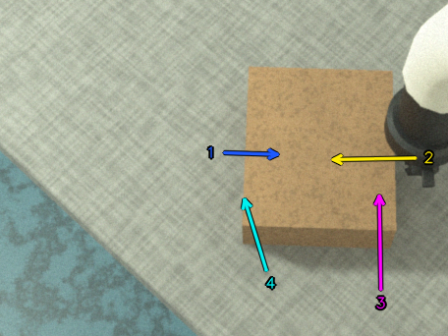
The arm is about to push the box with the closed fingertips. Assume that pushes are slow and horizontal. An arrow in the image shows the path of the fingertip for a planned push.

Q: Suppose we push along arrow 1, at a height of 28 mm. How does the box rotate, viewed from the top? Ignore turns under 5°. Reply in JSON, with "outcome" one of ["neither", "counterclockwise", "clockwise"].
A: {"outcome": "neither"}
